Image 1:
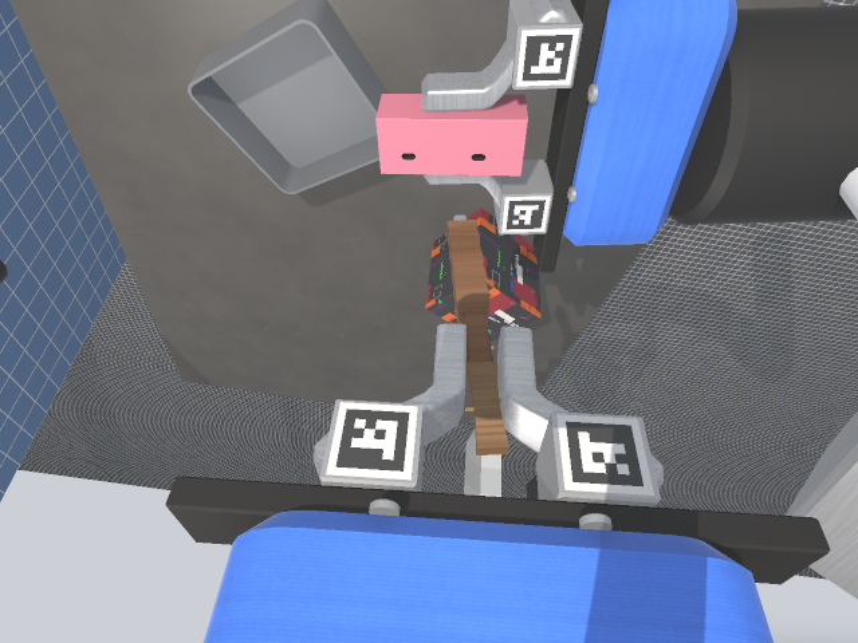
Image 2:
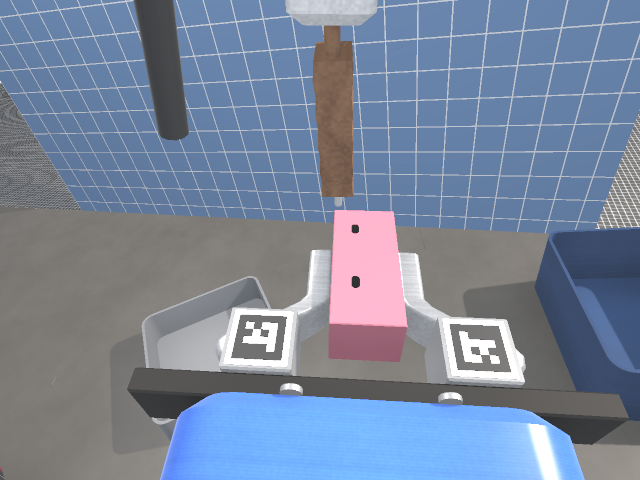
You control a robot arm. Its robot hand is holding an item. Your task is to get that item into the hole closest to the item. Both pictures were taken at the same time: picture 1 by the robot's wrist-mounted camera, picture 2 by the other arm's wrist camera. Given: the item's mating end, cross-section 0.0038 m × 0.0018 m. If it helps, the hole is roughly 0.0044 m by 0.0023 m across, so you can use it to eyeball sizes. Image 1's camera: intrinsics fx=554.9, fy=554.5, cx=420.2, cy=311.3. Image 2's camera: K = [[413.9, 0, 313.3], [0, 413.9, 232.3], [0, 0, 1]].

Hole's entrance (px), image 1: (478, 157)
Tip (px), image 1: (459, 217)
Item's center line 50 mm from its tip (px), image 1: (479, 360)
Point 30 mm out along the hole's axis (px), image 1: (478, 218)
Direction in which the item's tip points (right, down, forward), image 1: [-0.05, -0.77, 0.64]
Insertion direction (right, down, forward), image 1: [0.07, -0.74, 0.67]
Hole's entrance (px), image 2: (355, 281)
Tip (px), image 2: (338, 201)
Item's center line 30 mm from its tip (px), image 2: (334, 85)
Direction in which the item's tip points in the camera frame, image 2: [0.07, 0.66, 0.74]
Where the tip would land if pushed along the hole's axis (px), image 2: (336, 267)
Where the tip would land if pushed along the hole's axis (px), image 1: (461, 171)
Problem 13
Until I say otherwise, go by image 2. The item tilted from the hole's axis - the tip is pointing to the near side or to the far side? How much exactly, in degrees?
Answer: Far side, 7 degrees
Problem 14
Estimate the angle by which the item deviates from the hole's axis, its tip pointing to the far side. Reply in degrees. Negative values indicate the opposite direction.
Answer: 7
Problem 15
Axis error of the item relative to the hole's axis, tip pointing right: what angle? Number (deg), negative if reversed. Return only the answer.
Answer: 2
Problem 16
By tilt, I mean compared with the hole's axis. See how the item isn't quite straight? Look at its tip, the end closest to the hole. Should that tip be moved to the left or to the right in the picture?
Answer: Left
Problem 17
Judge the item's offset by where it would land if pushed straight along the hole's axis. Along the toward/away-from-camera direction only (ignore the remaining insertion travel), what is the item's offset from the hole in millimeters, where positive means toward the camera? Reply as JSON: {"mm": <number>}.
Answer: {"mm": -5}
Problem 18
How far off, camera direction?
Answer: 5 mm too far from the camera.
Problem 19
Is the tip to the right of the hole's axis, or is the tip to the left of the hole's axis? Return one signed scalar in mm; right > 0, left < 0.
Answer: -5
